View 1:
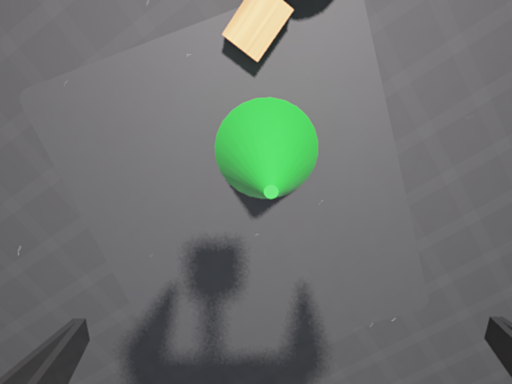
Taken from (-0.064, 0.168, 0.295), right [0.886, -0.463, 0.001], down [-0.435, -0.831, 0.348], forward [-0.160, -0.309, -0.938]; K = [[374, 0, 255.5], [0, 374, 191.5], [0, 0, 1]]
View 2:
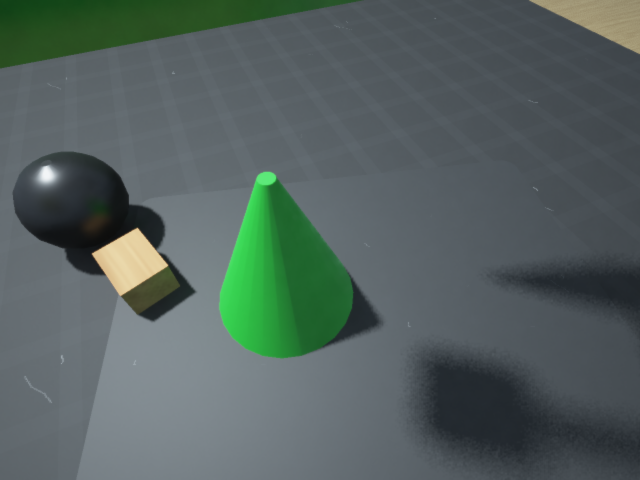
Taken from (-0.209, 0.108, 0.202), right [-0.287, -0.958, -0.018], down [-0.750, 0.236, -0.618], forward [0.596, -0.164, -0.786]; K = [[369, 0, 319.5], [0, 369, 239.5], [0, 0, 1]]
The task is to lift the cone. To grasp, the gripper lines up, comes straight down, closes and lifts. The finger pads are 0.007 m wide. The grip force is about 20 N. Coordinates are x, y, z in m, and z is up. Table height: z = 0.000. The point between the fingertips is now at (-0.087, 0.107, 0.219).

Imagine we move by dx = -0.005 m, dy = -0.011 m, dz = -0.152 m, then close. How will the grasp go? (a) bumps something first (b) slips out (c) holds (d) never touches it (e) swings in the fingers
c

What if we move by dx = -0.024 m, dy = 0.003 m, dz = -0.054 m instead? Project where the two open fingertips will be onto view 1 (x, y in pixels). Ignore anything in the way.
(91, 252) and (345, 251)

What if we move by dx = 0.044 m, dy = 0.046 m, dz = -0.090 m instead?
(196, 62) and (435, 61)

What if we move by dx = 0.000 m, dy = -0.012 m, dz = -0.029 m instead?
(146, 296) and (446, 295)
